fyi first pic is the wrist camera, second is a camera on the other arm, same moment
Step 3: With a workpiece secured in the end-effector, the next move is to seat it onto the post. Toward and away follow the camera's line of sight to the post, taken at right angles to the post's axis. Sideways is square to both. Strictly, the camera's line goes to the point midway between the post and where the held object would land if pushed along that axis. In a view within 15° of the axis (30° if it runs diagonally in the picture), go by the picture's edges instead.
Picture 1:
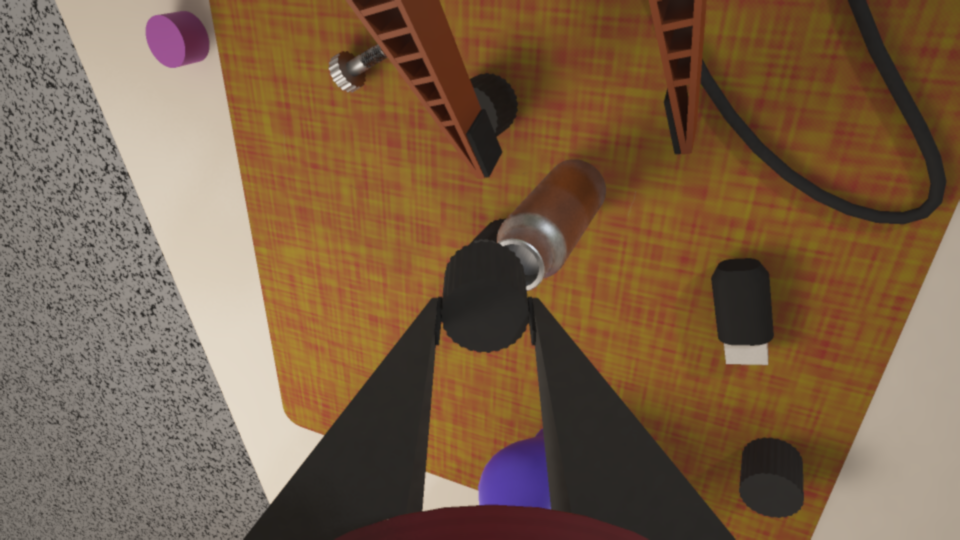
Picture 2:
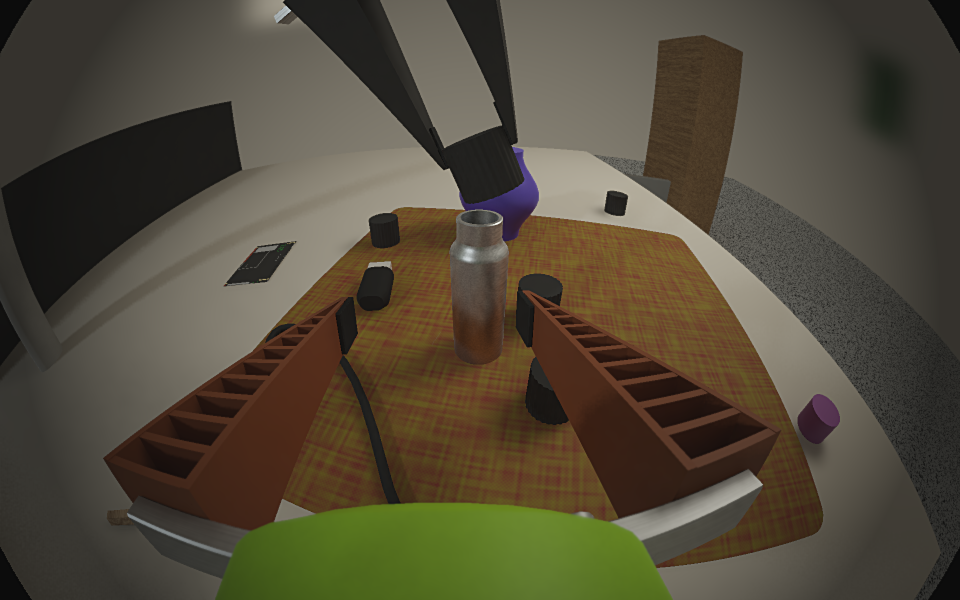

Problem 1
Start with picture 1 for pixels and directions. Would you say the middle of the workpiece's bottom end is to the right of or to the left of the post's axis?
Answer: Left

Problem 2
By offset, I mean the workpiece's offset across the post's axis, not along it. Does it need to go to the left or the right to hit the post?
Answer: right

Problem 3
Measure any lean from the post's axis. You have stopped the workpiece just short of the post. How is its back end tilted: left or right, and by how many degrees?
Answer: Right, 19°

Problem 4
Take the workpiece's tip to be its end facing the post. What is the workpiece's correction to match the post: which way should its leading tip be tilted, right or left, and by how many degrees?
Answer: Right, 19 degrees
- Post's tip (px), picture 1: (516, 265)
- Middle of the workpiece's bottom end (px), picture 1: (484, 276)
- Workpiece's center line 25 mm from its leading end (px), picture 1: (485, 314)
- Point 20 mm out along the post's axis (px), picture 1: (496, 291)
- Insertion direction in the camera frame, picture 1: [0.39, -0.45, 0.80]
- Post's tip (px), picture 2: (479, 217)
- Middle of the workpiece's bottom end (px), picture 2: (494, 189)
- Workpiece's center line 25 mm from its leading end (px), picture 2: (473, 139)
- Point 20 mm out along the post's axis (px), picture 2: (480, 176)
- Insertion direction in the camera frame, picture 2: [-0.01, 0.82, 0.58]
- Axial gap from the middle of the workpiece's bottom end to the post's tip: 14.5 mm
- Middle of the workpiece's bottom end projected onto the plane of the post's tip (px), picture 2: (493, 219)
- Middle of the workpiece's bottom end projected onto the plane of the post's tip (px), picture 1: (499, 259)

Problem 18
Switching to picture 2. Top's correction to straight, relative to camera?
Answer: 3° toward the camera.

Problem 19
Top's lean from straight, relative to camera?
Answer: 3° away from the camera.
